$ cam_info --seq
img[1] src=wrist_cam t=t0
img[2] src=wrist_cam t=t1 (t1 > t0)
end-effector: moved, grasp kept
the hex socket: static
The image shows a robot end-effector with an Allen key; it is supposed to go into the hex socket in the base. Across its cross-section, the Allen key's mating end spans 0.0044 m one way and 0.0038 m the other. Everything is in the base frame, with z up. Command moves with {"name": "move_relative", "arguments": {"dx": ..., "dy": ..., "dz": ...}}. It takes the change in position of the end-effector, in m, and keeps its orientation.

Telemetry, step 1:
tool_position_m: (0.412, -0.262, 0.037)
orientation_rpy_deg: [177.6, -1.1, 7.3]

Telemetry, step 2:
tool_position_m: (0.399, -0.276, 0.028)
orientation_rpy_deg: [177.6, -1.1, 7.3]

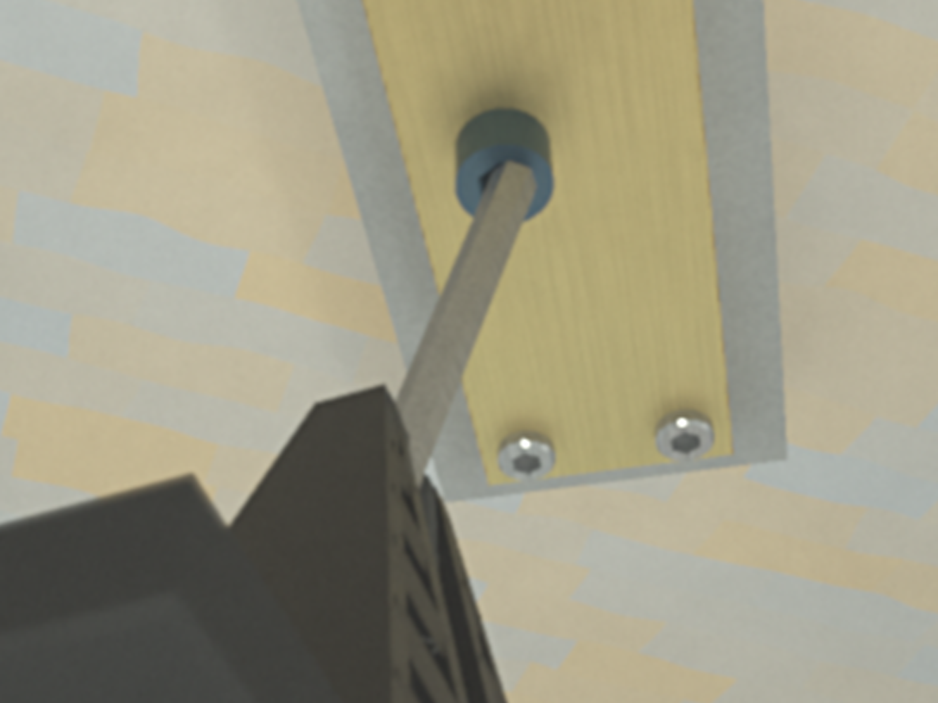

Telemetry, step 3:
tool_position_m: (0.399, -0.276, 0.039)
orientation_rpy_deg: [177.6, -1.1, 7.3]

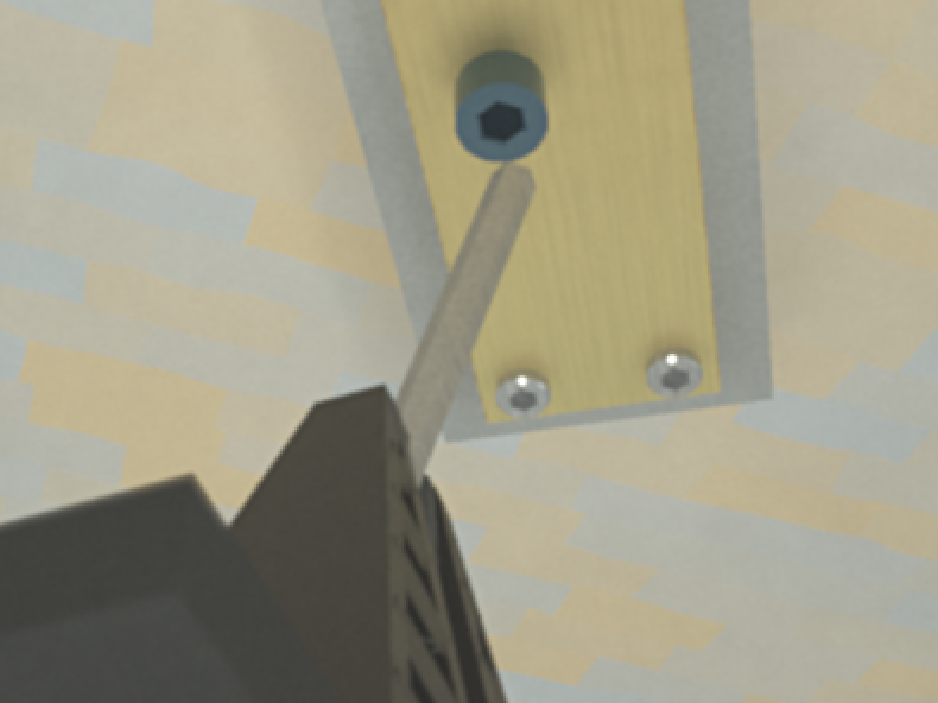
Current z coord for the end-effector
0.039
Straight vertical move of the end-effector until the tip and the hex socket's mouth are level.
{"name": "move_relative", "arguments": {"dx": 0.000, "dy": 0.000, "dz": -0.011}}
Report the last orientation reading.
[177.6, -1.1, 7.3]
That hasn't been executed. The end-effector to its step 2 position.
{"name": "move_relative", "arguments": {"dx": 0.000, "dy": 0.000, "dz": -0.011}}
